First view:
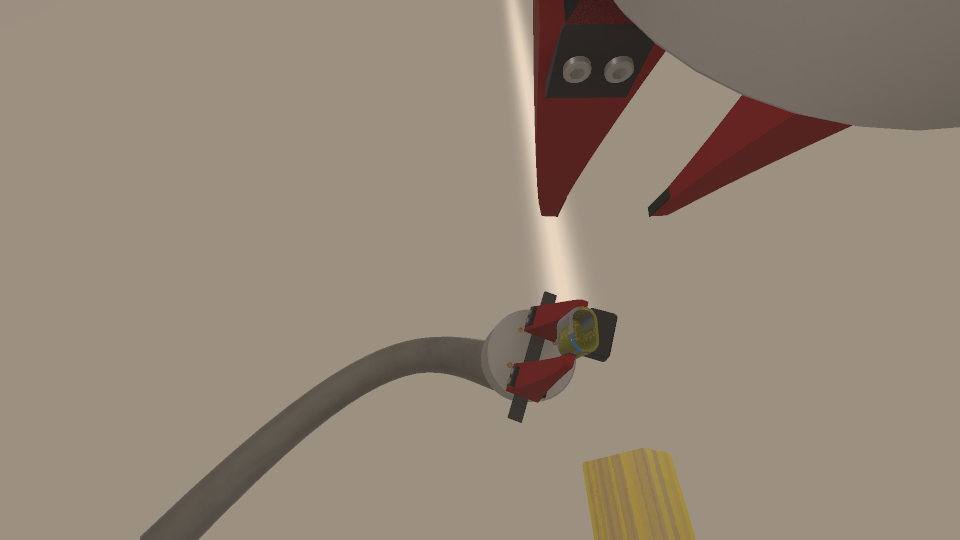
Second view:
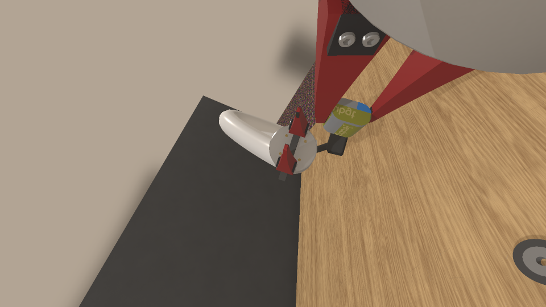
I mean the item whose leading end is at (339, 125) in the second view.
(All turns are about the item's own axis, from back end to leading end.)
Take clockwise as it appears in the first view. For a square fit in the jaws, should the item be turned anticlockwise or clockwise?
clockwise

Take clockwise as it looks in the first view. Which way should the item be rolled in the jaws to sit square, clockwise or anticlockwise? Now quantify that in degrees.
clockwise, 17 degrees

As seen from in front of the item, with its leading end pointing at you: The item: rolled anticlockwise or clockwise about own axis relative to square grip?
anticlockwise
